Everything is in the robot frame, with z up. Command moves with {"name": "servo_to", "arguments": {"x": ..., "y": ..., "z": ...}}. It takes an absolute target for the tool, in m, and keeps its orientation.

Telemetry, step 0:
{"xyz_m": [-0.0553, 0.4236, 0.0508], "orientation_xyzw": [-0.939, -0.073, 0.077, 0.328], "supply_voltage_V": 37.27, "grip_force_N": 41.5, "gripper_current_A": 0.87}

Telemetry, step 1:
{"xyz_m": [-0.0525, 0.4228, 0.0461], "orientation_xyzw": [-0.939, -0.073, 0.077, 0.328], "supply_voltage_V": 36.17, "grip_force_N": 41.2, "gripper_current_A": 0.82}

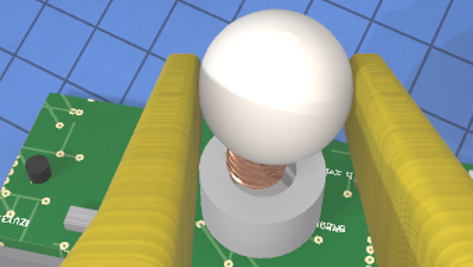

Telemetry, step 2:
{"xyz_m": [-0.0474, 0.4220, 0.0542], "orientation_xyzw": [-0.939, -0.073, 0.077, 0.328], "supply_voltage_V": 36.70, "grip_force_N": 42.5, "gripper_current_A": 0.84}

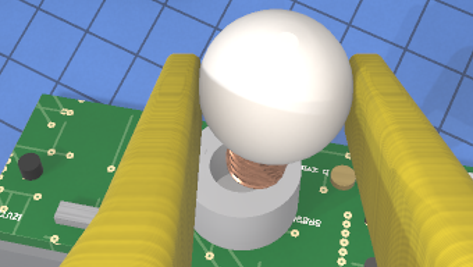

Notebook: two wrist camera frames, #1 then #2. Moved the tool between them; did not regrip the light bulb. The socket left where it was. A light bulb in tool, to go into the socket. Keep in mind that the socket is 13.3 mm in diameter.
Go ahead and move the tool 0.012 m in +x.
{"name": "servo_to", "arguments": {"x": -0.0354, "y": 0.4220, "z": 0.0542}}
